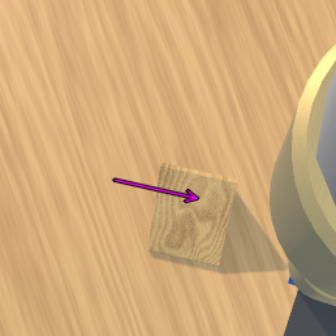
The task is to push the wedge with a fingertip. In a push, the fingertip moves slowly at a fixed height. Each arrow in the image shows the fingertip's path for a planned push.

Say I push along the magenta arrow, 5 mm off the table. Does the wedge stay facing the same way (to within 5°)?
No.
